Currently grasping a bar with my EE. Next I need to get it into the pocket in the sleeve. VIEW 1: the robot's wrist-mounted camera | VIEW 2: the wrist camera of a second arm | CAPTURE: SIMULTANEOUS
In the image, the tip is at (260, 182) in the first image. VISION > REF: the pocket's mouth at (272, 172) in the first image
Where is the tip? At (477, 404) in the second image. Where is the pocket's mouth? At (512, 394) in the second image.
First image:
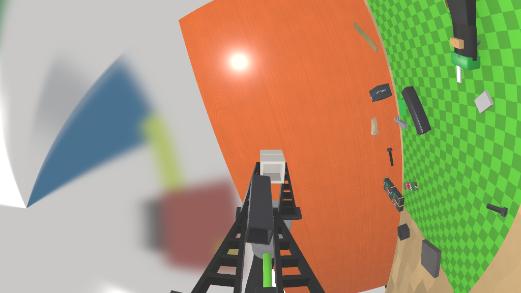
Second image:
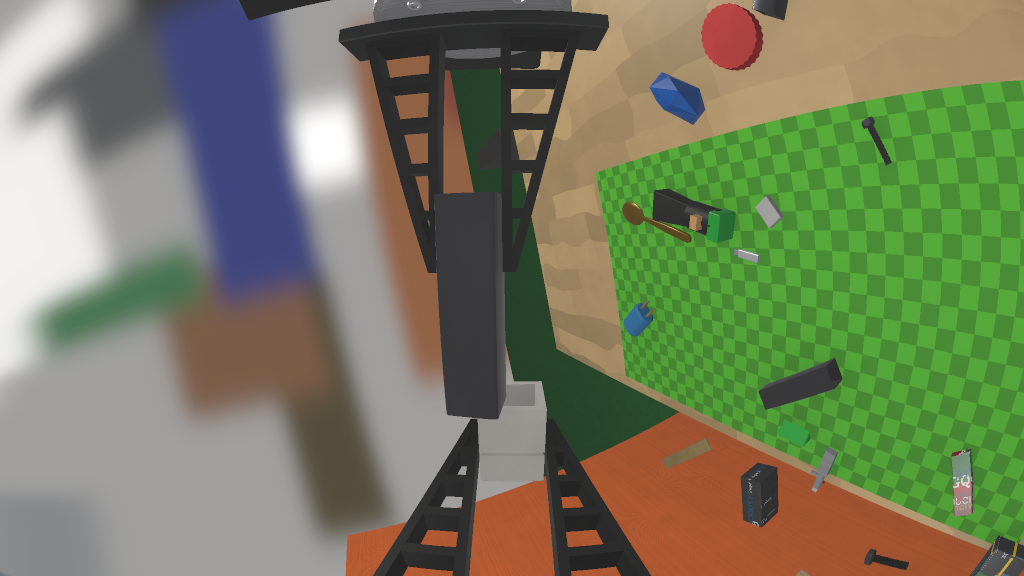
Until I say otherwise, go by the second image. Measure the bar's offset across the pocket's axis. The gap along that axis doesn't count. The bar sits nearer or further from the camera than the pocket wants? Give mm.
Nearer, 11.6 mm.

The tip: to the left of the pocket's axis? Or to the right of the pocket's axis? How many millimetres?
Left, 14.1 mm

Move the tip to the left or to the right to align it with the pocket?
Right

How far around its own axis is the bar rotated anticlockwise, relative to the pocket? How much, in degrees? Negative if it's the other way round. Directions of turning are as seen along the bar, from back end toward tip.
-8.5

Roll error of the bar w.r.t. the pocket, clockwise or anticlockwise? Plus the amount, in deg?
Clockwise, 8.5 deg

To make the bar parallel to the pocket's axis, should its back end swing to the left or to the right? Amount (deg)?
Right, 0.6 deg

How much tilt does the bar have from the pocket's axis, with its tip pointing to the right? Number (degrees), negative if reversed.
+0.6

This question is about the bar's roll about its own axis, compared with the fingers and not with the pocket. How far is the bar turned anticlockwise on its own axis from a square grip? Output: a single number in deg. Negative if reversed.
-8.5
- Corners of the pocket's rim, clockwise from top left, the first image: (263, 164), (282, 164), (281, 180), (262, 180)
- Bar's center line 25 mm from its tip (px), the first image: (260, 195)
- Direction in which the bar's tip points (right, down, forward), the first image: [0.01, -0.35, 0.94]
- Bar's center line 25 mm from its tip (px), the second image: (474, 345)
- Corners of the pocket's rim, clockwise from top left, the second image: (488, 384), (535, 384), (538, 405), (485, 405)
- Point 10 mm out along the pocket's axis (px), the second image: (512, 373)
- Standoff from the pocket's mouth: 1.5 mm
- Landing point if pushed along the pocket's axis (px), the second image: (477, 408)
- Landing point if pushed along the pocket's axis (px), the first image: (260, 182)
